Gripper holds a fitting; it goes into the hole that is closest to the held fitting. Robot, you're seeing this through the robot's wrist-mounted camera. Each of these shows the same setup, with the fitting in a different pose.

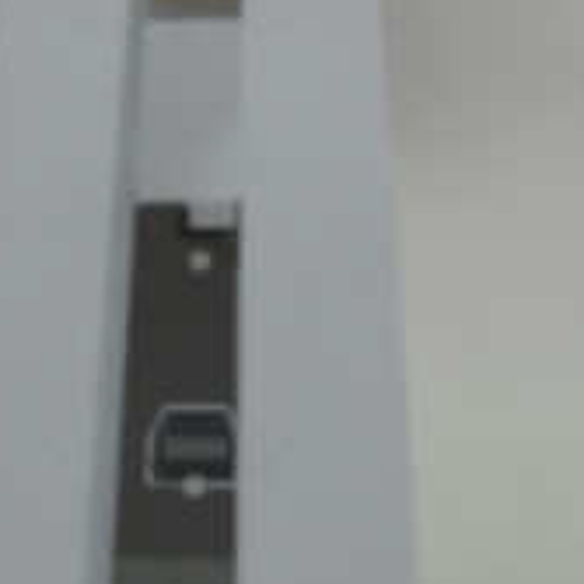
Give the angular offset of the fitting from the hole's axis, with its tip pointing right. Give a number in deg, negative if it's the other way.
0

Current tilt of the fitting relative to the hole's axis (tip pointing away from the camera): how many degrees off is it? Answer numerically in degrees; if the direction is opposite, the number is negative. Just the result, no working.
0

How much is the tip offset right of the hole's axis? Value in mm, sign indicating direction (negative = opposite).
1.3
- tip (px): [213, 217]
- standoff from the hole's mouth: 2.9 mm

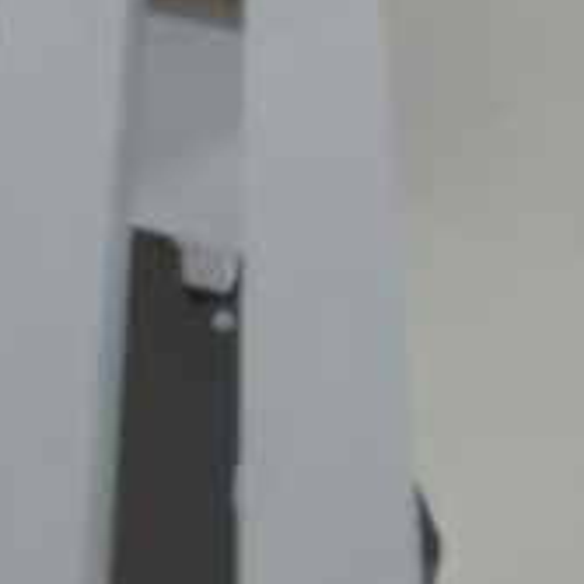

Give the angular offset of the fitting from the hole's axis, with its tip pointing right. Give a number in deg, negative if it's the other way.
0

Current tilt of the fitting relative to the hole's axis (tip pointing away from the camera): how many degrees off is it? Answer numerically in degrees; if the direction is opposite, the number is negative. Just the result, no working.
0

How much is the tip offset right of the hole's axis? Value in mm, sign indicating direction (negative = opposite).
-0.1
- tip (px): [210, 279]
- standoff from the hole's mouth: 3.3 mm

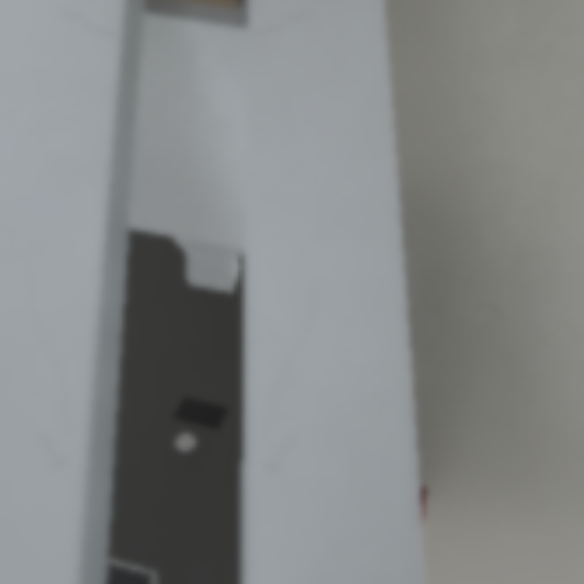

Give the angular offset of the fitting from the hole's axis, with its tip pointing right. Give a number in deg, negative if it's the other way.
-2

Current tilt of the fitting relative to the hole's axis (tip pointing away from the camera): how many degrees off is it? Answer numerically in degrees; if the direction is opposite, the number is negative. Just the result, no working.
10

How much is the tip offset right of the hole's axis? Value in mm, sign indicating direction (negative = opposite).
3.1
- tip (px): [213, 279]
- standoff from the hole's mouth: 17.2 mm

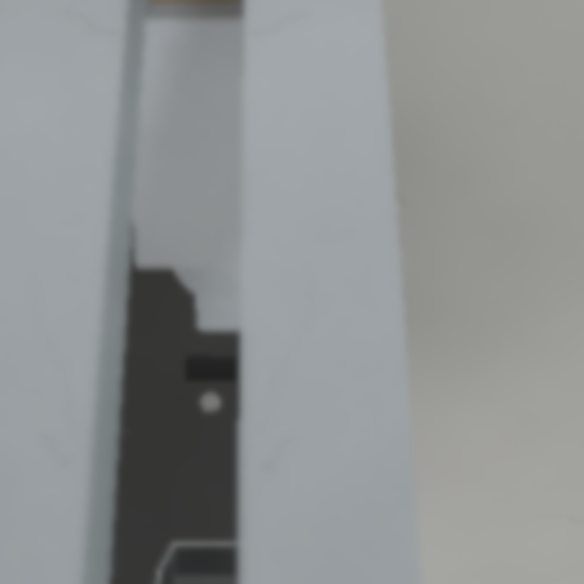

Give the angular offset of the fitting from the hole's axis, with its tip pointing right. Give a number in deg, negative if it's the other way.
1

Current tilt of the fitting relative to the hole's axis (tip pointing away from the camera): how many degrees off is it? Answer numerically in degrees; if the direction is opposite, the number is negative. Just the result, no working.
-2

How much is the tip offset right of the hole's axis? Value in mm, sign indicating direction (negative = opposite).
1.3
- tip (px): [222, 321]
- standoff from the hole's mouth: 8.7 mm

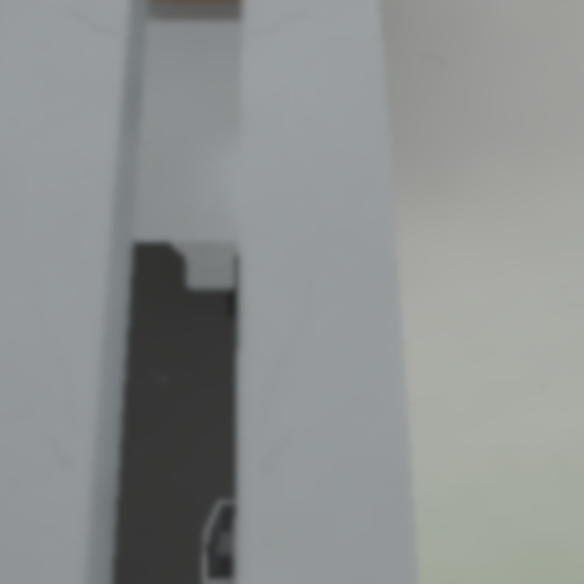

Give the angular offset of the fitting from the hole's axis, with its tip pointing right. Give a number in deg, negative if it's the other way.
0

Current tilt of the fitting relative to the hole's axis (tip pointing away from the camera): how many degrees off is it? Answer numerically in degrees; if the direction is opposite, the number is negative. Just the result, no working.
-11

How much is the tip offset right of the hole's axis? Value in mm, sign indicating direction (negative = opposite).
-4.3
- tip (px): [211, 279]
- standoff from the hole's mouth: 0.4 mm

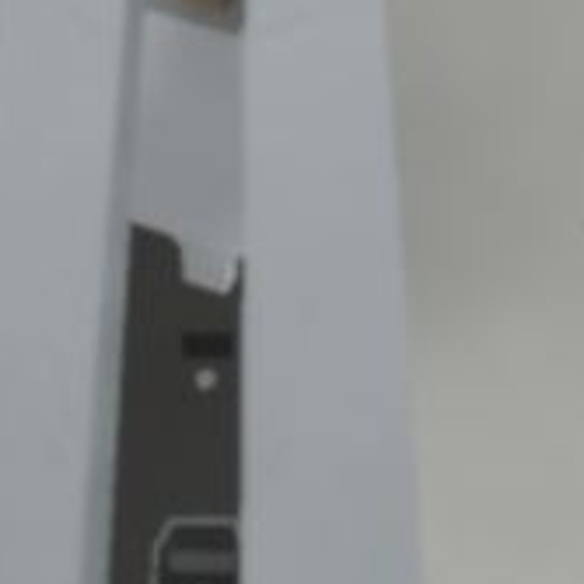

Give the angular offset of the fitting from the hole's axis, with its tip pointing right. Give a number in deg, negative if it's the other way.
0

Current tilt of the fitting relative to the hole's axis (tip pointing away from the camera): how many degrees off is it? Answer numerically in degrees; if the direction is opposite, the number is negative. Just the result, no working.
0

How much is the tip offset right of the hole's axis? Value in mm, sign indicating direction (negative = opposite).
0.7
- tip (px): [210, 279]
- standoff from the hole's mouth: 9.7 mm

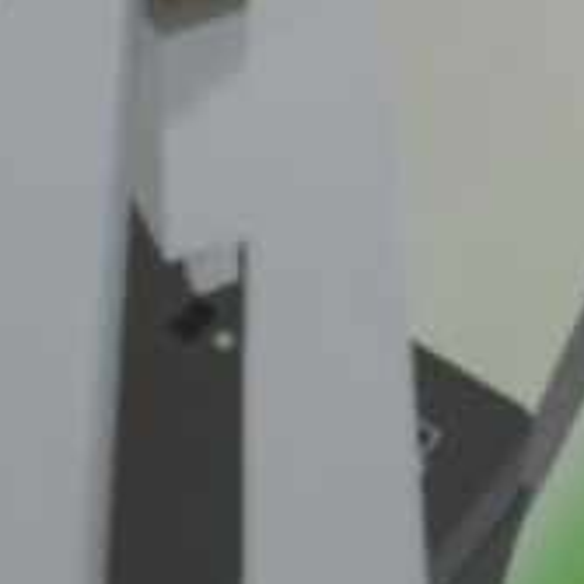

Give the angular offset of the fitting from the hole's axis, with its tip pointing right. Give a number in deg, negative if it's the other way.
-2

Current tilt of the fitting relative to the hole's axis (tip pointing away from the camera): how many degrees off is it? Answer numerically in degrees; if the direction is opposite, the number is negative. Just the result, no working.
-1

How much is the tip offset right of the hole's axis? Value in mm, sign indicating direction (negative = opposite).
2.6
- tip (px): [212, 279]
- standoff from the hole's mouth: 12.1 mm

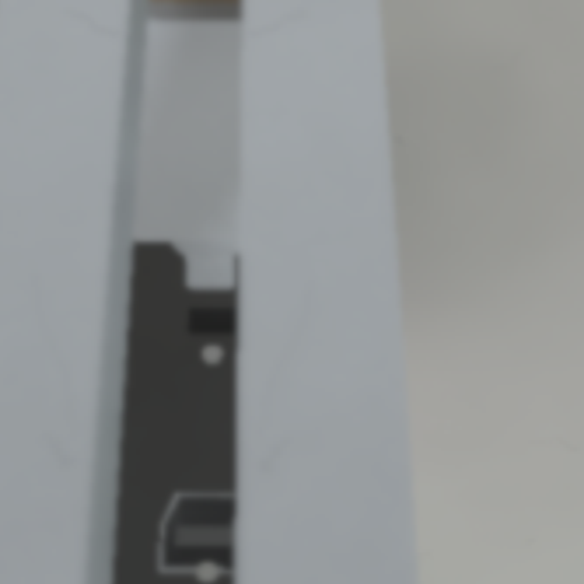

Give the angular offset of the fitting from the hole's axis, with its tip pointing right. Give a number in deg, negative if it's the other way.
0

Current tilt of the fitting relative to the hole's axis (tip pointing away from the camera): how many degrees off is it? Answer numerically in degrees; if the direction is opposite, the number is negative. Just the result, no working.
0

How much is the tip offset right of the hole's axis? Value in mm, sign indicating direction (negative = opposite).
0.0
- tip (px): [211, 279]
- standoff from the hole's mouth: 8.2 mm
